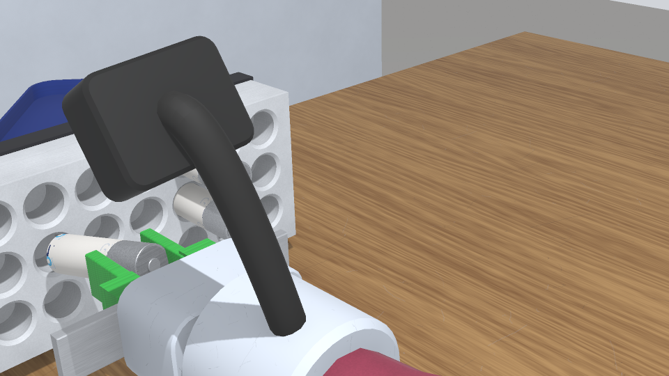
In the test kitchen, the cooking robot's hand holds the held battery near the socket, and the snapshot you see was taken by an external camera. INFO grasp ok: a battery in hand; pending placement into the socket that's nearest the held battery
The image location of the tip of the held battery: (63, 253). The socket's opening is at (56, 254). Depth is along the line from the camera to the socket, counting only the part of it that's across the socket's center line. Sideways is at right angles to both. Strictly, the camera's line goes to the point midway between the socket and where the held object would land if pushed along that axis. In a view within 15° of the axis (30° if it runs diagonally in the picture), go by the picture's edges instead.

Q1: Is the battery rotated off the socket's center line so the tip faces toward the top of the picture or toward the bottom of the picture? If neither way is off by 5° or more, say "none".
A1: down

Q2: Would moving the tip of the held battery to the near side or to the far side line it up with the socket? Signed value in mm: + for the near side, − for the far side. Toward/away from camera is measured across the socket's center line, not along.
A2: -3.4

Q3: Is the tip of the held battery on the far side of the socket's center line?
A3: no

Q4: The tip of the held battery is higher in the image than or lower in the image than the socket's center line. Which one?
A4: higher

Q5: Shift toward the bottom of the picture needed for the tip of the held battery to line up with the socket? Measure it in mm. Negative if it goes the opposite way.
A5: 2.7
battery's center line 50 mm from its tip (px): (125, 262)
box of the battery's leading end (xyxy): [46, 233, 80, 273]
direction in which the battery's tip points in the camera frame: [-0.79, -0.03, 0.61]
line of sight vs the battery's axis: 36°
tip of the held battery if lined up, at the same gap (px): (64, 260)
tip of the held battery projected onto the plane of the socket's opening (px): (54, 247)
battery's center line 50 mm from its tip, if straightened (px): (114, 288)
